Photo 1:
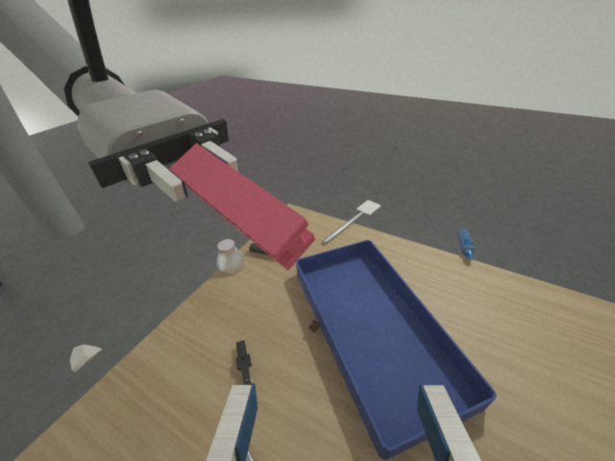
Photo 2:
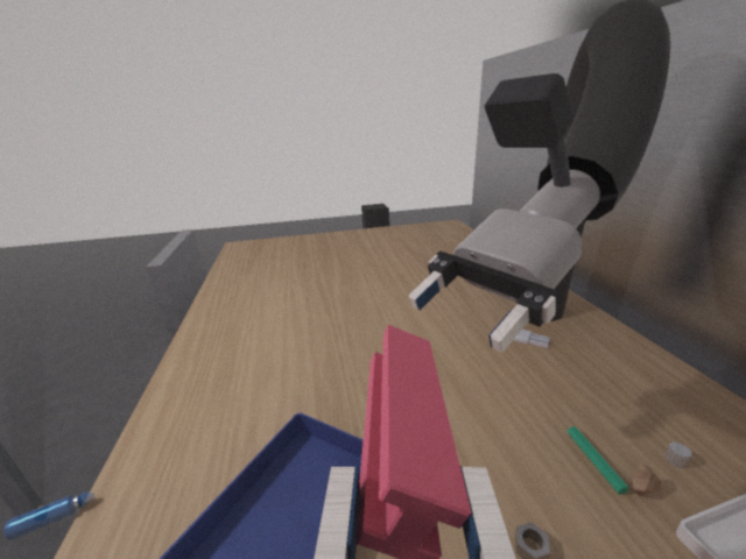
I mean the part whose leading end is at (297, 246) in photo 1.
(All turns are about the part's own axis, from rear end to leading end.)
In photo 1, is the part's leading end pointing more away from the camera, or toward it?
toward

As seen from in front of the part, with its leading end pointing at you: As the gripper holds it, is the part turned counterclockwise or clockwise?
counterclockwise

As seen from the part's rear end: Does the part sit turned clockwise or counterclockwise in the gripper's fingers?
clockwise
